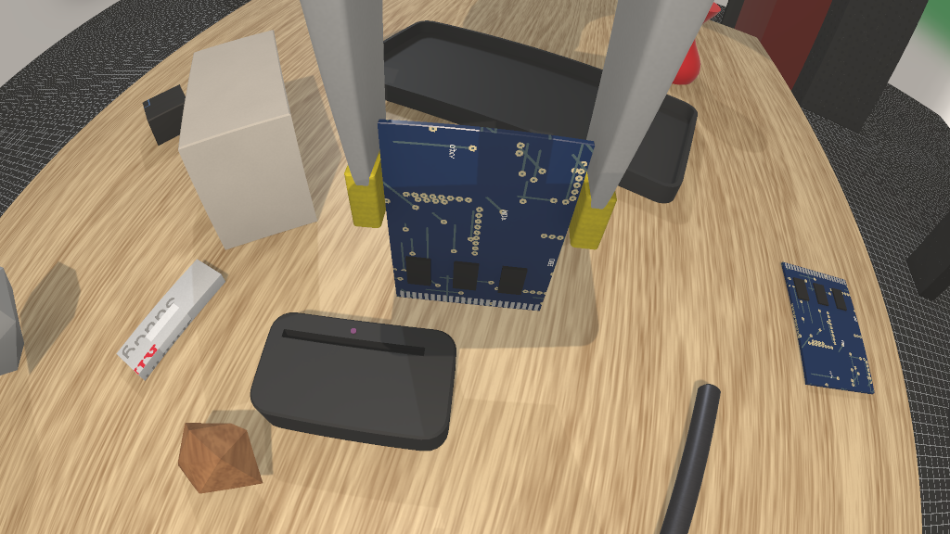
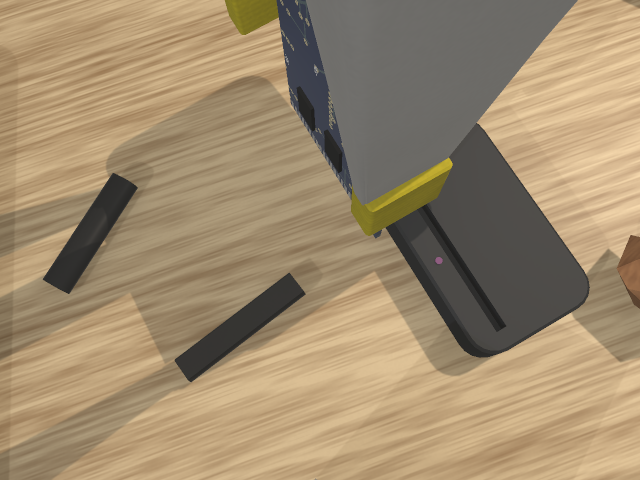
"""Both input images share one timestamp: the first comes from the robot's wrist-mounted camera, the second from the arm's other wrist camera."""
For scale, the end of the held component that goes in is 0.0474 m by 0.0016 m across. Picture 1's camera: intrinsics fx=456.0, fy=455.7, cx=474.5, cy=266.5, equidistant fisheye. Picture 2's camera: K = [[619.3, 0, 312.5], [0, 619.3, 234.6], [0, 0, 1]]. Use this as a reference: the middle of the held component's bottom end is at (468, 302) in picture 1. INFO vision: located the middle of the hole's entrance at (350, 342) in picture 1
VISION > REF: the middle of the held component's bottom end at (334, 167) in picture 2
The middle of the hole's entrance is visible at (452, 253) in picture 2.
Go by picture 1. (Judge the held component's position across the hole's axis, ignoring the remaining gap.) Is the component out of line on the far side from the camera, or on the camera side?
On the far side from the camera, 7 mm.

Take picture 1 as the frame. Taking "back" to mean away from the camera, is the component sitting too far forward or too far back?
too far back

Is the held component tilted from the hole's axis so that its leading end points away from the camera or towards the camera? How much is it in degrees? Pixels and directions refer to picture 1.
1 degree away
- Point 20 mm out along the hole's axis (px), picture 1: (339, 310)
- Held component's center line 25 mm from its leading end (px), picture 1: (473, 255)
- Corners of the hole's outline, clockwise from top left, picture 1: (284, 328), (425, 347), (423, 356), (281, 336)
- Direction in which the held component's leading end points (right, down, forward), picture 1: [-0.07, 0.60, 0.80]
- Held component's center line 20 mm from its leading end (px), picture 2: (334, 138)
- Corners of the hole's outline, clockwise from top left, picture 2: (401, 184), (410, 179), (506, 326), (496, 332)
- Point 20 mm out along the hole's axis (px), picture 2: (466, 234)
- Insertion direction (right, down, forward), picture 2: [0.04, 0.26, 0.96]
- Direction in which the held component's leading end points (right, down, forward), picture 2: [0.03, 0.27, 0.96]
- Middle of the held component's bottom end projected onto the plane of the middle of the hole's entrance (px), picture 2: (334, 175)
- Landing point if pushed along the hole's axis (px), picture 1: (467, 311)

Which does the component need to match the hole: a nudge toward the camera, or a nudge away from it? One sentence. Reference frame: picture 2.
It needs a nudge toward the camera.

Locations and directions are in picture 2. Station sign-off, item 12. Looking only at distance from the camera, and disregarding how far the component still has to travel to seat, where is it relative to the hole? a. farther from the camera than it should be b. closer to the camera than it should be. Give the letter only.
a
